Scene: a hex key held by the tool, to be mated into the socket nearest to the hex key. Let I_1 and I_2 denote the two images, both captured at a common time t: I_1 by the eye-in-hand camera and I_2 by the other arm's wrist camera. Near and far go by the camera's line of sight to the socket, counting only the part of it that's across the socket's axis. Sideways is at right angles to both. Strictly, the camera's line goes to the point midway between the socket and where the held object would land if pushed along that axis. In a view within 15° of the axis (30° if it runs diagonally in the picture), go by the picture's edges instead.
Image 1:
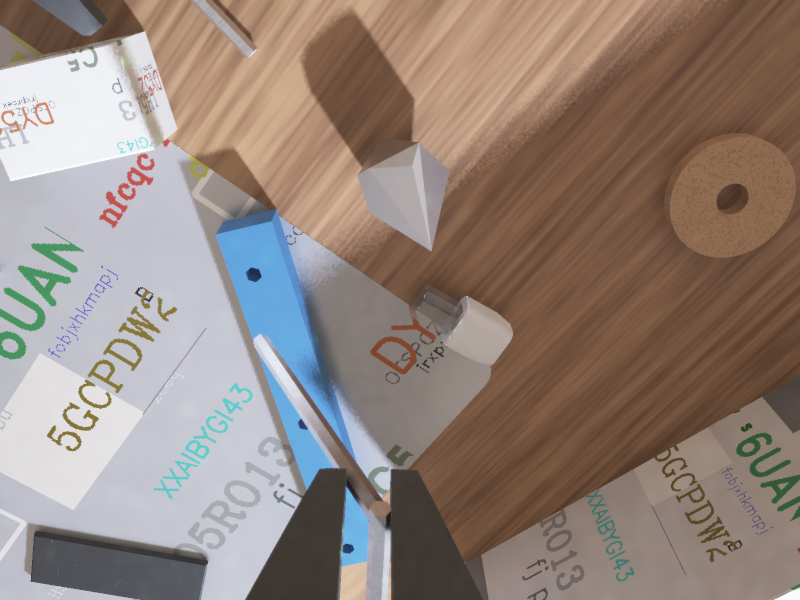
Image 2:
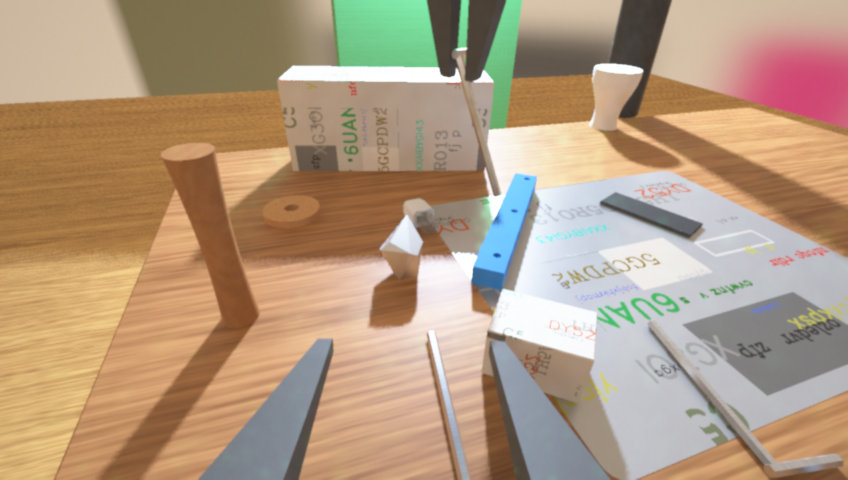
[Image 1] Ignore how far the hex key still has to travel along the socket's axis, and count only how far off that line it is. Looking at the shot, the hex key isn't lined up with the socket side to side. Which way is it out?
Right
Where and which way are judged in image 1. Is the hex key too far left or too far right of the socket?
right
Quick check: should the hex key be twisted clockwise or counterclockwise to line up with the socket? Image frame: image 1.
counterclockwise
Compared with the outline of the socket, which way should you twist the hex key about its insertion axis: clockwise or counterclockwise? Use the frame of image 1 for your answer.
Twist it counterclockwise.
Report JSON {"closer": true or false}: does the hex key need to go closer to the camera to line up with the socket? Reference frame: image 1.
{"closer": true}
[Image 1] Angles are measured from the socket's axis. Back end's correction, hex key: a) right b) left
b
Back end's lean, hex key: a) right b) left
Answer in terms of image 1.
a
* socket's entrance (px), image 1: (253, 274)
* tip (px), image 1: (260, 340)
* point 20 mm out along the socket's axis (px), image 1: (244, 299)
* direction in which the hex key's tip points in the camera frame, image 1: [-0.46, -0.43, 0.78]
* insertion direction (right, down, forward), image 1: [-0.02, -0.41, 0.91]
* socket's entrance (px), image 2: (497, 255)
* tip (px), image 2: (497, 195)
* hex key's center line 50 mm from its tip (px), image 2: (474, 112)
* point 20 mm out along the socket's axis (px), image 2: (501, 228)
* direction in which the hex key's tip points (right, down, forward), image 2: [0.31, 0.91, 0.26]
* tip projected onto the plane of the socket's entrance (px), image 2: (491, 247)
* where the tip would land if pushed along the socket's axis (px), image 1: (275, 290)
